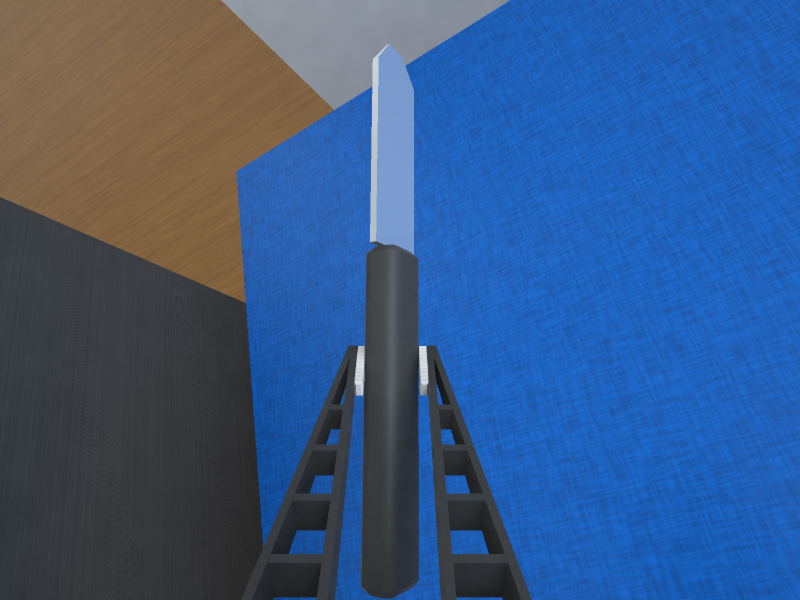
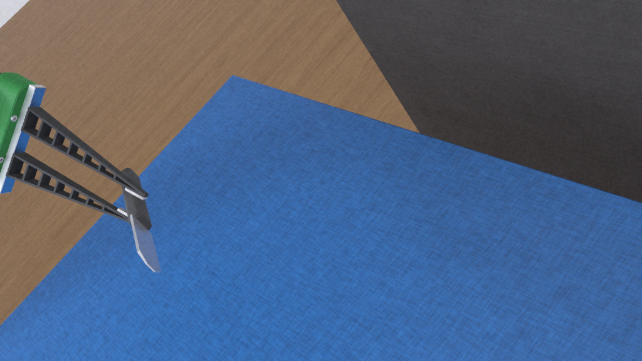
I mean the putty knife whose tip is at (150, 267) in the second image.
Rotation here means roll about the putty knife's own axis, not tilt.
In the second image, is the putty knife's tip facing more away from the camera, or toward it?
Toward
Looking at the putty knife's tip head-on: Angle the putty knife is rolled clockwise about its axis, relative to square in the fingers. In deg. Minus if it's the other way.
31
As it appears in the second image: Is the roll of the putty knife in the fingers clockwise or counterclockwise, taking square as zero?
Clockwise
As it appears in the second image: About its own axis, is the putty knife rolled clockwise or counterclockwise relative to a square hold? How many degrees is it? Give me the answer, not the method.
31° clockwise
